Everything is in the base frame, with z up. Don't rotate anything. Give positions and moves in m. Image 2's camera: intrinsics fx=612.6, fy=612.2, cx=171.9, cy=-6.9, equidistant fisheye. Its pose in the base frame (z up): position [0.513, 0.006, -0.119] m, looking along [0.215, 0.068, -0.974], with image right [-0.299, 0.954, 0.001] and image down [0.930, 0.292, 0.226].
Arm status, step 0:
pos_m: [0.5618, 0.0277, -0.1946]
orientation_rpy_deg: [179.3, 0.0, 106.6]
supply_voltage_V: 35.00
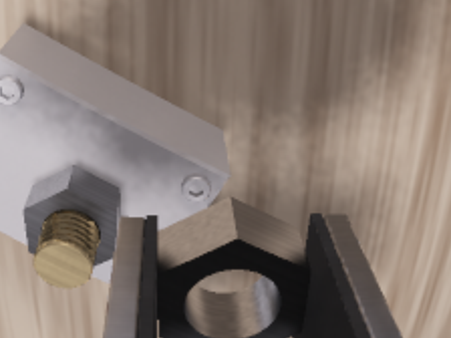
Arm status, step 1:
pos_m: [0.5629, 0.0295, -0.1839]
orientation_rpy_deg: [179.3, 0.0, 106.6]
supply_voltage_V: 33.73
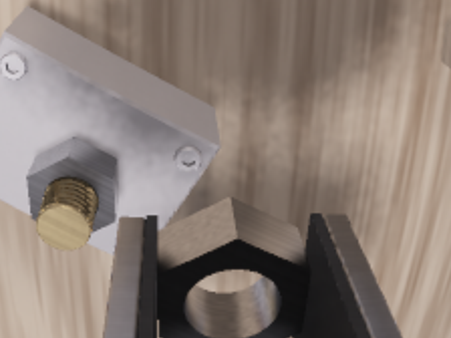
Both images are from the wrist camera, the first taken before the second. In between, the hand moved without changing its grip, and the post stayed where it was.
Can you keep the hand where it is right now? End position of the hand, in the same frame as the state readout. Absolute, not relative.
[0.5629, 0.0295, -0.1839]
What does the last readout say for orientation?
[179.3, 0.0, 106.6]
